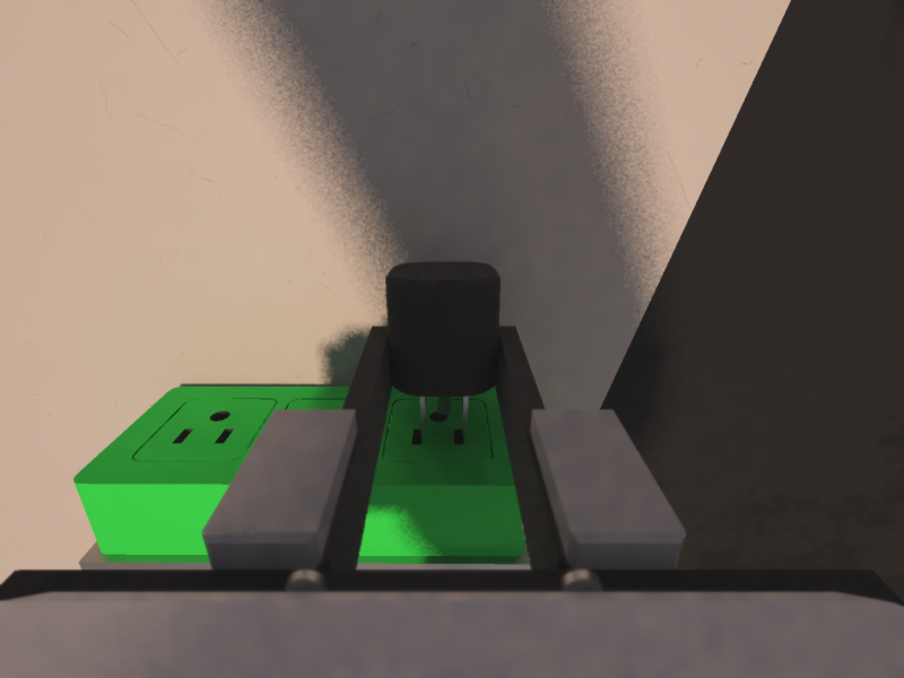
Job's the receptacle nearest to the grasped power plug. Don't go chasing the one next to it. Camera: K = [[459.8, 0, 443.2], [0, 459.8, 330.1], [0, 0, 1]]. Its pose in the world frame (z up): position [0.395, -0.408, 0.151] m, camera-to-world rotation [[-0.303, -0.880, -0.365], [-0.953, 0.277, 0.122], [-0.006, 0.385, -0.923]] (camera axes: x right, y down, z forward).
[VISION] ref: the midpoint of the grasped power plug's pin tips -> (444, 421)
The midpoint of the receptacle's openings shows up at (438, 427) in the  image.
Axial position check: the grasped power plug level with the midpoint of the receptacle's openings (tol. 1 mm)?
yes
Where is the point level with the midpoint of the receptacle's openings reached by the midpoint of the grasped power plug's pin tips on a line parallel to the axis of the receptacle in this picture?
(444, 423)
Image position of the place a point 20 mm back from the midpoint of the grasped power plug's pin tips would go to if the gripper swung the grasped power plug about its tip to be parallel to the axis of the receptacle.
(444, 365)
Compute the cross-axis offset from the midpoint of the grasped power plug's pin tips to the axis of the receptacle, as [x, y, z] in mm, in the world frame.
[0.6, 1.7, 2.0]
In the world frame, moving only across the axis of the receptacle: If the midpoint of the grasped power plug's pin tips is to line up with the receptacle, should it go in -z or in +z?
+z
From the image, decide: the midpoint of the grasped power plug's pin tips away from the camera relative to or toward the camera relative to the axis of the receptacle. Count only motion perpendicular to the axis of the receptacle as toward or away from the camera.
away
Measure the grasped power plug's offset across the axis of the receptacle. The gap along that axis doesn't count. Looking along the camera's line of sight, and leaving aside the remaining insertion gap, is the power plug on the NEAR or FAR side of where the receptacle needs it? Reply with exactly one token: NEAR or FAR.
FAR
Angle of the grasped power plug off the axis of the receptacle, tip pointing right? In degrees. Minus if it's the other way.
+0.5
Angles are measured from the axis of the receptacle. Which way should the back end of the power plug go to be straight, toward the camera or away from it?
Toward the camera, by 4.7°.
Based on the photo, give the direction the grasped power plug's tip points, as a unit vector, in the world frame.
[-0.95, 0.29, 0.08]
